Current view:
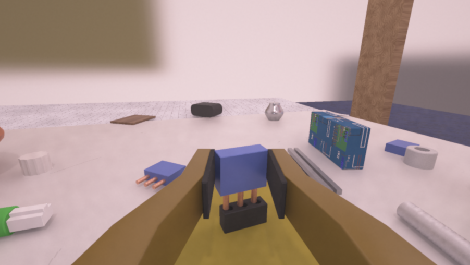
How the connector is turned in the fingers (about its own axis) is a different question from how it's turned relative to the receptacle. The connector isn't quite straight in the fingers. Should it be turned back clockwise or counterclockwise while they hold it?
It should be turned back clockwise, 22 degrees.

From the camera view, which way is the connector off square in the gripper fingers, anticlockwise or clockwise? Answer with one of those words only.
anticlockwise

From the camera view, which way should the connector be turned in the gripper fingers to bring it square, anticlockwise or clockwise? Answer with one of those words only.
clockwise

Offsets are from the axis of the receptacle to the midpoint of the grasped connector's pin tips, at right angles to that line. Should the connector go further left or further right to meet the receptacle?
right

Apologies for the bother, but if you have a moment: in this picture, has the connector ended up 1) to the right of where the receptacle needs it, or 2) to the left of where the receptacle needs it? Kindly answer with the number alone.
2
